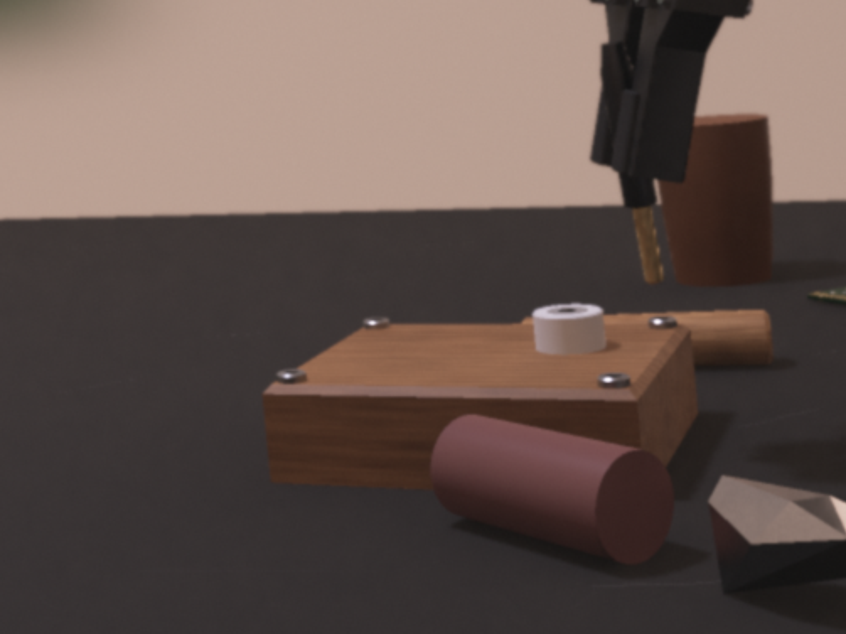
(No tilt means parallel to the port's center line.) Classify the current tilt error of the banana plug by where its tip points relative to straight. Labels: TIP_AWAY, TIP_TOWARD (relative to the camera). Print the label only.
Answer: TIP_AWAY
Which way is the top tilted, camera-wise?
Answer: Toward the camera.
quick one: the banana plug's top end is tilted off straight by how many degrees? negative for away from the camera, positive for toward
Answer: +4°
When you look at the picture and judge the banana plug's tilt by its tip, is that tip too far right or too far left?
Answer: The tip is too far right.
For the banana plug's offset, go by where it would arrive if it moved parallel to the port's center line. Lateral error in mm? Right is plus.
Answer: 20 mm
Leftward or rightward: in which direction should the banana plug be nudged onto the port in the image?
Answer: Leftward
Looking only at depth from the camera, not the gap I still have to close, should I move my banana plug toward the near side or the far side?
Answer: Toward the far side.
